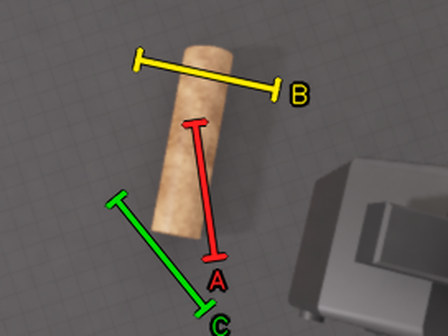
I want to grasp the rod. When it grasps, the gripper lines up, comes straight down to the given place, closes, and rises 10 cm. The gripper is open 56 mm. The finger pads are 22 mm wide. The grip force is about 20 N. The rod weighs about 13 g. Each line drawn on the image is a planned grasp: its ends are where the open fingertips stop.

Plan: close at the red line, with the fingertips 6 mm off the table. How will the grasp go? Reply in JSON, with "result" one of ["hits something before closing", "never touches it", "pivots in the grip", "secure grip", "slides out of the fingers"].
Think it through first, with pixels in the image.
Open fingertips: (195, 123) and (214, 257)
Way in: a finger hits the rod at (201, 117).
Answer: {"result": "hits something before closing"}
